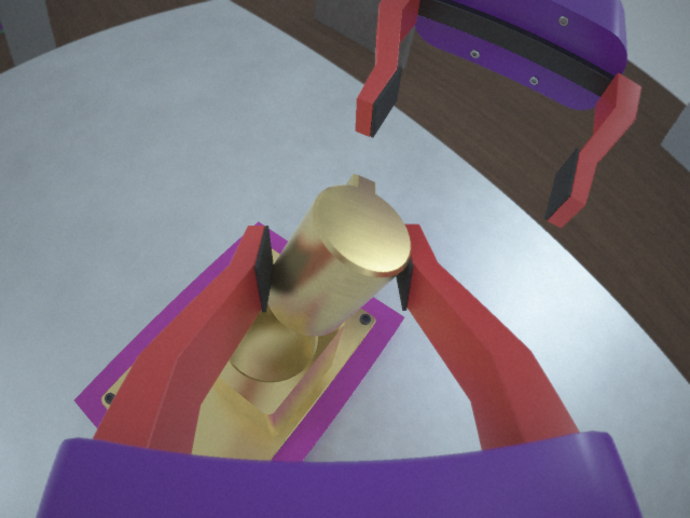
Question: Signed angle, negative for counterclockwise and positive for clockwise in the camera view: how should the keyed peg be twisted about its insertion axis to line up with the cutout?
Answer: 31.3°
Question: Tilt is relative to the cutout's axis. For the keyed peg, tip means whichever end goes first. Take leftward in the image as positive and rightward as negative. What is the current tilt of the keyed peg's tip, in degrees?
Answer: 19.7°
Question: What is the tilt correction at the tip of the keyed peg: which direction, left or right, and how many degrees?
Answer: Right, 19.7°
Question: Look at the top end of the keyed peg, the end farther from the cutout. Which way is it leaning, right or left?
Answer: Right
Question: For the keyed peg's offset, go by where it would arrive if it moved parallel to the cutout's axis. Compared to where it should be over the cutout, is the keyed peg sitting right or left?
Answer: right
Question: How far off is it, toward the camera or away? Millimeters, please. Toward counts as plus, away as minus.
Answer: -10 mm
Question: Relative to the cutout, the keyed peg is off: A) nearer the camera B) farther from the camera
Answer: B
